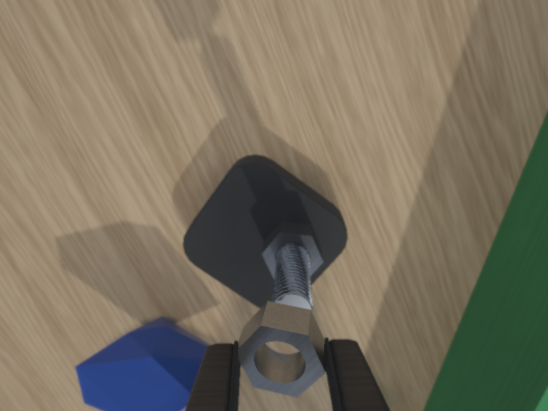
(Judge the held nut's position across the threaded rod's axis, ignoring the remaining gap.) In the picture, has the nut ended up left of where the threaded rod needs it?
Yes
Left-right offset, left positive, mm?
2.0 mm
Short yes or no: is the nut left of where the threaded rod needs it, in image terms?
Yes
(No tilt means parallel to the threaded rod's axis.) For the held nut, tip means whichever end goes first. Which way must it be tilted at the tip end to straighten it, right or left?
left
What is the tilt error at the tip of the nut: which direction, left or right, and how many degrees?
Right, 6°
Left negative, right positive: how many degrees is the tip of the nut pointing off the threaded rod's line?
6°
